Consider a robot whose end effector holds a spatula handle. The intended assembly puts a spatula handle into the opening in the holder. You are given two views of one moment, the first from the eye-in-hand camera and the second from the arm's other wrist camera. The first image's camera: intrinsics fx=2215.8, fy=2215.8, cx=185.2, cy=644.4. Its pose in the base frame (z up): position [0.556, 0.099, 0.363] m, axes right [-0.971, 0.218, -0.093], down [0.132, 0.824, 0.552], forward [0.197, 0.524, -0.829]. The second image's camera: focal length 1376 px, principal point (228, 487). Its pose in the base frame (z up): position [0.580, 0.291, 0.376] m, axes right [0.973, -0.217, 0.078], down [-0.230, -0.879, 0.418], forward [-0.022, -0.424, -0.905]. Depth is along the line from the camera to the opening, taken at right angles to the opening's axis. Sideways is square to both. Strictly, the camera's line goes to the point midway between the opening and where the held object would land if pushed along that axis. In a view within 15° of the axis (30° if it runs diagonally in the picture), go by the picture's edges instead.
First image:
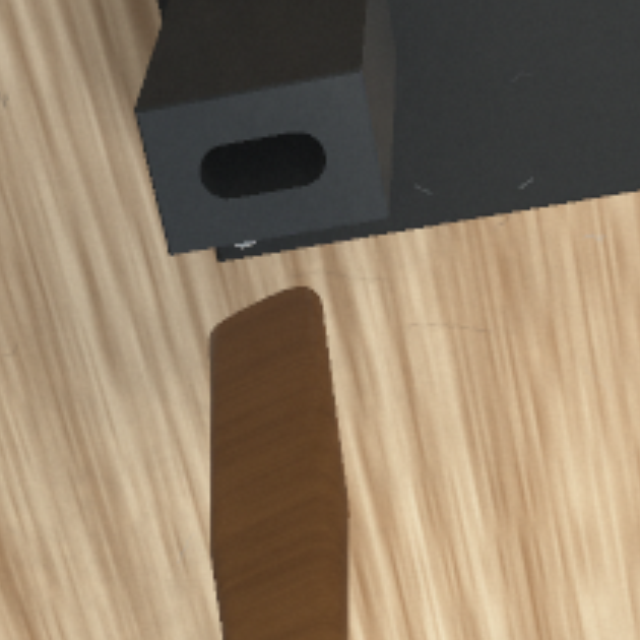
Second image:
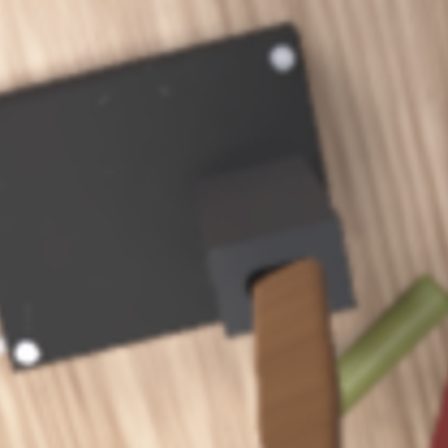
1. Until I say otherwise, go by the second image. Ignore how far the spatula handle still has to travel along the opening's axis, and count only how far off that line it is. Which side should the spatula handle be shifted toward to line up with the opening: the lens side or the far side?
the far side
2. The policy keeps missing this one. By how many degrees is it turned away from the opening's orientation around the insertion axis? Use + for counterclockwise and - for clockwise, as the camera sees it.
14.7°
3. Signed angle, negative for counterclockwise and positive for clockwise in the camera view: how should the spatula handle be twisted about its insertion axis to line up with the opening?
14.7°
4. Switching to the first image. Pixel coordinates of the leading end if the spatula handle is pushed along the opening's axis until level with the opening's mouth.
(277, 228)
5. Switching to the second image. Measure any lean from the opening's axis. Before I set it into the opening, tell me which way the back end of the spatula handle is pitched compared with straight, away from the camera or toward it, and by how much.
Away from the camera by 2.2°
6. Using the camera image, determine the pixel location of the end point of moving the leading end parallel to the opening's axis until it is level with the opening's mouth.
(273, 241)
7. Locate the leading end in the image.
(287, 275)
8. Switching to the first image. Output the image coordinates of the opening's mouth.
(262, 165)
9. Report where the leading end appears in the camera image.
(265, 312)
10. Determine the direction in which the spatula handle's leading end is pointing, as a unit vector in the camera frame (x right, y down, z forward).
[0.01, -0.49, 0.87]
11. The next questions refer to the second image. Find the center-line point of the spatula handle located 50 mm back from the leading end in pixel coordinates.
(297, 383)
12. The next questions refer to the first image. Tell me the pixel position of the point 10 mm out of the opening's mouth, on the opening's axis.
(257, 195)
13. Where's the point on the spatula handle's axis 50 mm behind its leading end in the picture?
(276, 485)
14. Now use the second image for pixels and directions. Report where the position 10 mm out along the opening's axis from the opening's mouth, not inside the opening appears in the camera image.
(288, 293)
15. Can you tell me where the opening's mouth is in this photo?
(282, 280)
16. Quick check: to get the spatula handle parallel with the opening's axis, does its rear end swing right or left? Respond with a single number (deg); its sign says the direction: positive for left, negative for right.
-6.2
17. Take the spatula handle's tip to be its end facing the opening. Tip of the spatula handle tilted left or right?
Right
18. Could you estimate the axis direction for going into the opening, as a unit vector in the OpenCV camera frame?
[-0.08, -0.42, 0.91]
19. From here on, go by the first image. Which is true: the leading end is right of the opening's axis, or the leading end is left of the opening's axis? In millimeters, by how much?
Right, 3 mm
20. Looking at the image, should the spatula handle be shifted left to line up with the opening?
Yes
